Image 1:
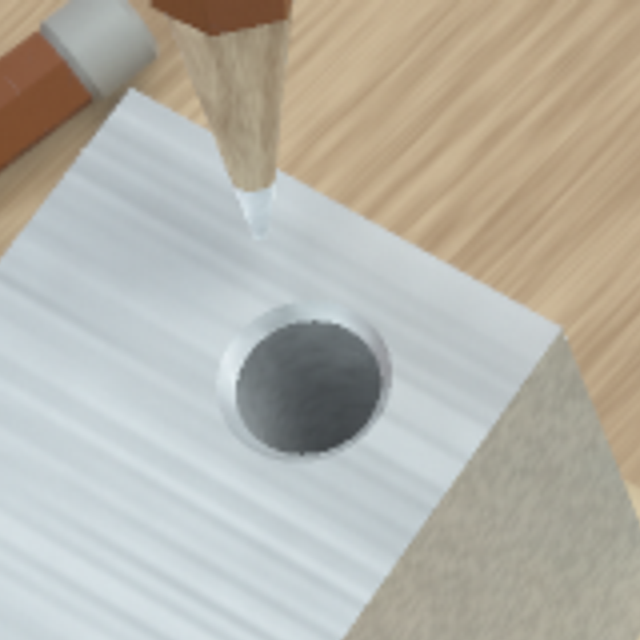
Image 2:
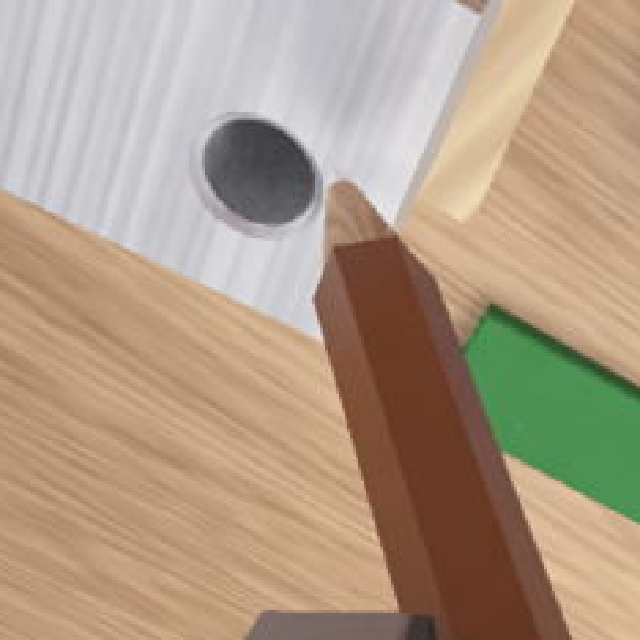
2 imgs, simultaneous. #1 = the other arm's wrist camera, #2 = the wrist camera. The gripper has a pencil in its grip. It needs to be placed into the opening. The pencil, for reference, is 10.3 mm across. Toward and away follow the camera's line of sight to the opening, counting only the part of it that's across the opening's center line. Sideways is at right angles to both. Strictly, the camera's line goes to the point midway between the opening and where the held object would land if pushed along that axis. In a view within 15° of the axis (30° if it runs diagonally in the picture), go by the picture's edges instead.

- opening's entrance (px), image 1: (304, 380)
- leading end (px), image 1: (261, 235)
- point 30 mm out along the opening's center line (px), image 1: (173, 162)
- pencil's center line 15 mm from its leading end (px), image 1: (235, 57)
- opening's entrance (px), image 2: (256, 178)
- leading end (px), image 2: (334, 168)
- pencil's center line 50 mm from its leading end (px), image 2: (448, 512)
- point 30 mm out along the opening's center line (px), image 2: (146, 332)
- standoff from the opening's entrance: 4.2 mm
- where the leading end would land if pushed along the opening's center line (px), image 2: (346, 150)
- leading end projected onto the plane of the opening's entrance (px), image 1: (277, 264)

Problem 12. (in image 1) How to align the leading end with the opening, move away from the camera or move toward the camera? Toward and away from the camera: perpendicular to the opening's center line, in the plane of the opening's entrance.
toward

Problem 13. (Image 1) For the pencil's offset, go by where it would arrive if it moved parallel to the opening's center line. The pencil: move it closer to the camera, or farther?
Closer

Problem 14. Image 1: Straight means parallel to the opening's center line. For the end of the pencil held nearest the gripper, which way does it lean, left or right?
right

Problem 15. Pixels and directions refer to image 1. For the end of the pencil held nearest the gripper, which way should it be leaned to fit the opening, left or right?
left

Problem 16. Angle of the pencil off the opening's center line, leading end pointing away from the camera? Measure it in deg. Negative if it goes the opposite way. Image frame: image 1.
-16

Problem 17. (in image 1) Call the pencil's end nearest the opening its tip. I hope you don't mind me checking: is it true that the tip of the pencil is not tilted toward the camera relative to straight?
No
